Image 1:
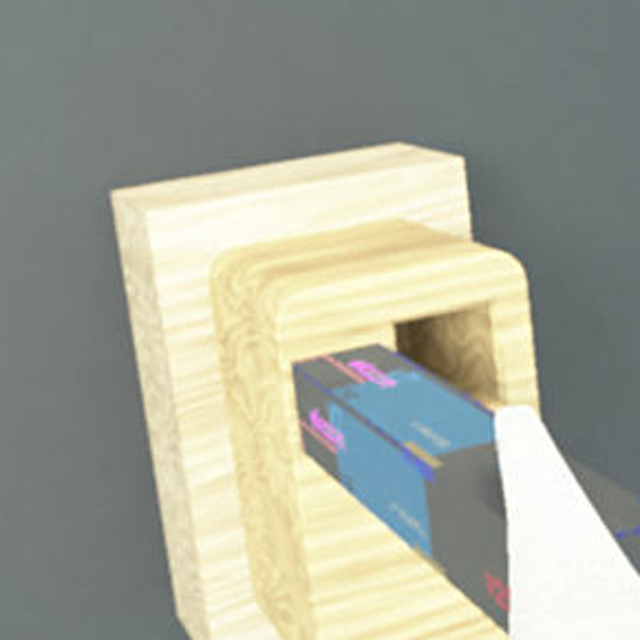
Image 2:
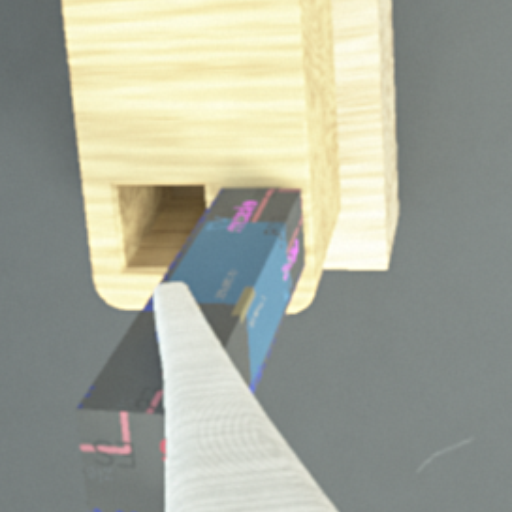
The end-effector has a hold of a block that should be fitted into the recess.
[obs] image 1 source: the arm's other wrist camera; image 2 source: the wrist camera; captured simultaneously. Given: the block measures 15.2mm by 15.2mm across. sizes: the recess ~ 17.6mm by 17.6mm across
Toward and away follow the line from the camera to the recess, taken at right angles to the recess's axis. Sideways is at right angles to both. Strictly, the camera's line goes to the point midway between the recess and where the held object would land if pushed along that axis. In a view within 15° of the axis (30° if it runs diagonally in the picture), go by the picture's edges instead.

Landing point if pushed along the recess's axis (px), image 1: [339, 395]
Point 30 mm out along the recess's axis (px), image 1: [530, 409]
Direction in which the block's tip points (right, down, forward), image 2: [0.32, -0.31, 0.90]
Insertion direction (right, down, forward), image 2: [0.30, -0.33, 0.89]

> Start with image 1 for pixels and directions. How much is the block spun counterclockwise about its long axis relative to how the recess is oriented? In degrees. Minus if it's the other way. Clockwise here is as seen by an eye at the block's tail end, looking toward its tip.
0
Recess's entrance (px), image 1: [450, 365]
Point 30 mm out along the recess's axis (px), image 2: [122, 293]
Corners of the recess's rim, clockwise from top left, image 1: [395, 324], [492, 304], [503, 404], [407, 426]
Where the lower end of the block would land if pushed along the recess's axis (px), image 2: [264, 225]
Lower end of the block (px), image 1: [340, 396]

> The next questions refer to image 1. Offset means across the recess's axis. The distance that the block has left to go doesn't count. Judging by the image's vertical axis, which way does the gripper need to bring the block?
Up

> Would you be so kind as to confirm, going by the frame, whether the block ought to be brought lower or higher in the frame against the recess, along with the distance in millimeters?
Higher, 3.4 mm
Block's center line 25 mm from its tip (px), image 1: [398, 439]
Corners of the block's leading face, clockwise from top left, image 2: [221, 187], [302, 187], [306, 264], [226, 262]

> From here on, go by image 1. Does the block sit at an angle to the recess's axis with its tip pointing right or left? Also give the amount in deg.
1° left

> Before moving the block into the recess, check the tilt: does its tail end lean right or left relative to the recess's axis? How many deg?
1° right
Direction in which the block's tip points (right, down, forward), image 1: [-0.38, -0.18, 0.91]
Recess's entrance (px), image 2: [163, 229]
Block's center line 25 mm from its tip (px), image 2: [237, 276]
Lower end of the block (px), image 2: [263, 225]

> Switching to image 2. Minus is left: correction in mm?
-16.5 mm

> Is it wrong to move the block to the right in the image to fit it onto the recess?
Yes

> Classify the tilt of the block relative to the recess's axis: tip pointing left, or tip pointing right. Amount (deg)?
1° right

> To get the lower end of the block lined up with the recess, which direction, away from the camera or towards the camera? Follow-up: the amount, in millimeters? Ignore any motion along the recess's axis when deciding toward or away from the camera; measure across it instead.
11.0 mm away

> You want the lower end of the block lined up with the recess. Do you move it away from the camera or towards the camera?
Away
